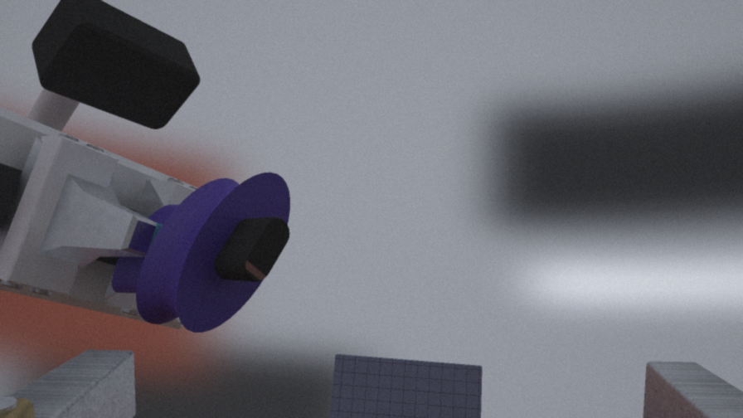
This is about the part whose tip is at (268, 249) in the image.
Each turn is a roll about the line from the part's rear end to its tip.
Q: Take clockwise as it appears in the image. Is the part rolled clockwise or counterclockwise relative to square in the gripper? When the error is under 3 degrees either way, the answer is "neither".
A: Clockwise
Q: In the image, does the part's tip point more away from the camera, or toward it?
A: Toward
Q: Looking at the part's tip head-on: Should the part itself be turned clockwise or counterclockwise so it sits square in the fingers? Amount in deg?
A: 19 degrees counterclockwise
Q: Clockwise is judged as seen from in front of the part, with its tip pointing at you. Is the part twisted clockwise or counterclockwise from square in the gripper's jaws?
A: Clockwise
